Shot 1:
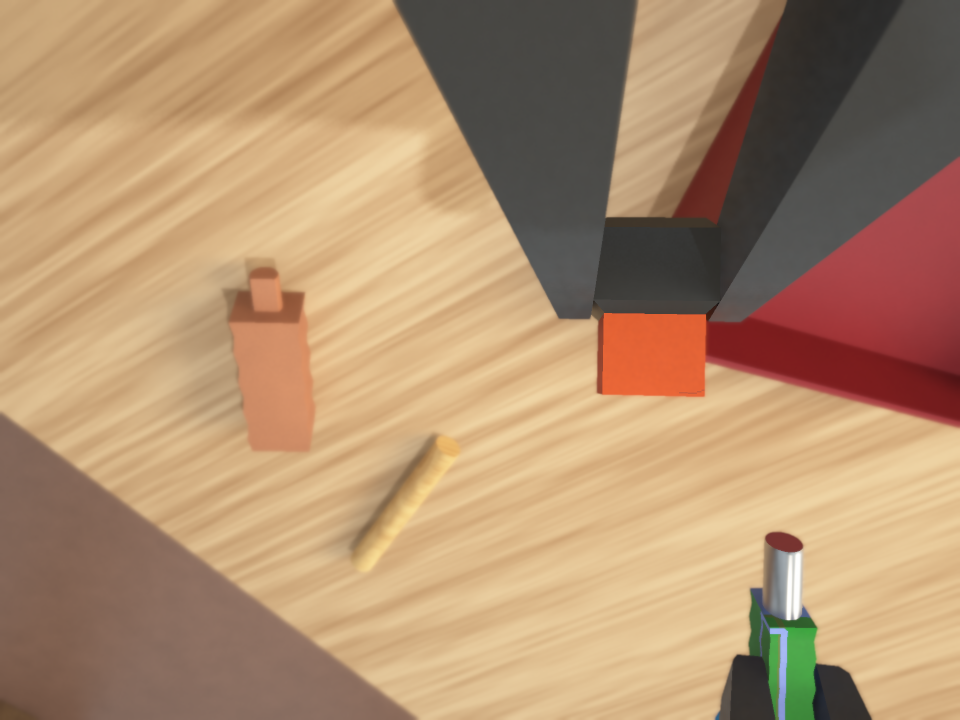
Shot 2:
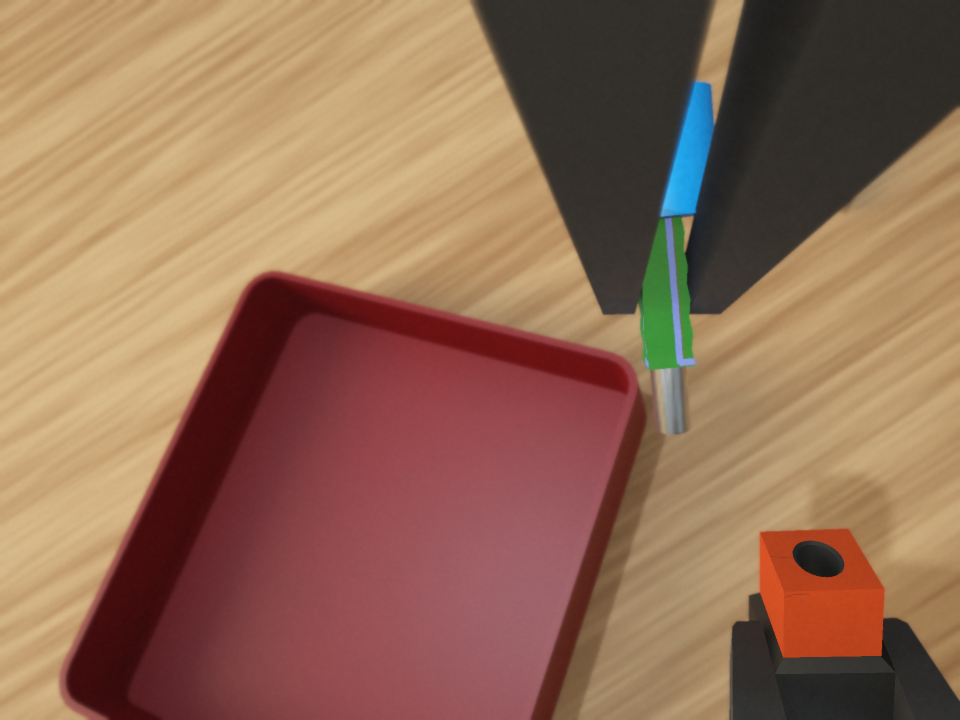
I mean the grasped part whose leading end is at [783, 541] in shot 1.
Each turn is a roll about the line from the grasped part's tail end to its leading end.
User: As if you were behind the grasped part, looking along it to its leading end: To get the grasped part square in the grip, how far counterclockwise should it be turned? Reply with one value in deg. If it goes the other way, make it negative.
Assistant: +1.2

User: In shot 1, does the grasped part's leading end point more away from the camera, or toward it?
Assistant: toward
